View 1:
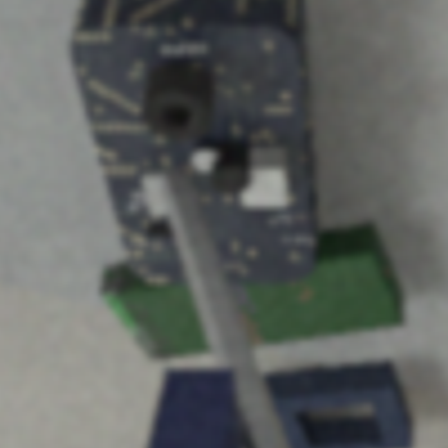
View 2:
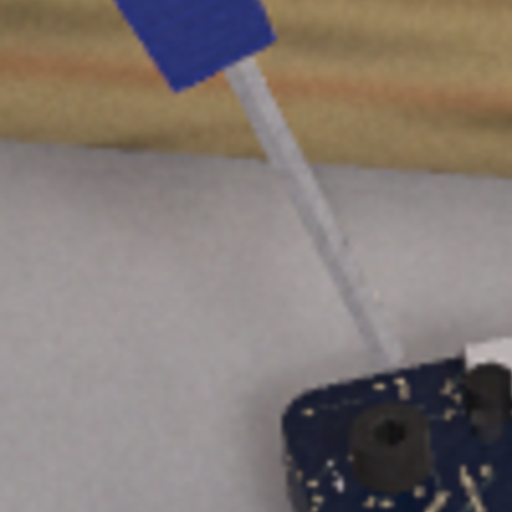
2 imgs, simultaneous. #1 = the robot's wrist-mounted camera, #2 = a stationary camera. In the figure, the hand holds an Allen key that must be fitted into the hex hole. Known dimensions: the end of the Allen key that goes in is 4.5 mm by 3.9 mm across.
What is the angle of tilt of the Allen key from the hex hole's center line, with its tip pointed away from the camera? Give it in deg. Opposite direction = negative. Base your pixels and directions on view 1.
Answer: 22

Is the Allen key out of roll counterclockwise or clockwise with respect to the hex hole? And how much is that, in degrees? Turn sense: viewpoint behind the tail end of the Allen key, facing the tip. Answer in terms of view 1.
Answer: Hard to tell from this view: probably between 25° clockwise and 11° counterclockwise. I'd look again from closer, or from another side.

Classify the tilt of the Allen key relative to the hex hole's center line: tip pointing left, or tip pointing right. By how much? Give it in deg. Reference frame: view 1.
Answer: Left, 13°
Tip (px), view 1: (174, 180)
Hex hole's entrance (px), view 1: (176, 117)
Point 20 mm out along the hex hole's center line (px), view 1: (162, 225)
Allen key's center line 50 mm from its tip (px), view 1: (251, 407)
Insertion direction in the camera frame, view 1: [0.01, -0.81, 0.59]
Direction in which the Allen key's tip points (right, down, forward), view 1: [-0.29, -0.55, 0.78]
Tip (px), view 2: (391, 361)
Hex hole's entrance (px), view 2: (389, 429)
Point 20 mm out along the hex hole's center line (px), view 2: (381, 314)
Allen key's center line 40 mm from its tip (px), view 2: (261, 109)
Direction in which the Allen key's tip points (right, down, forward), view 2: [0.39, 0.86, 0.33]
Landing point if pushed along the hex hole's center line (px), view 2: (396, 425)
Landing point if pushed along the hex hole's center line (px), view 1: (181, 122)
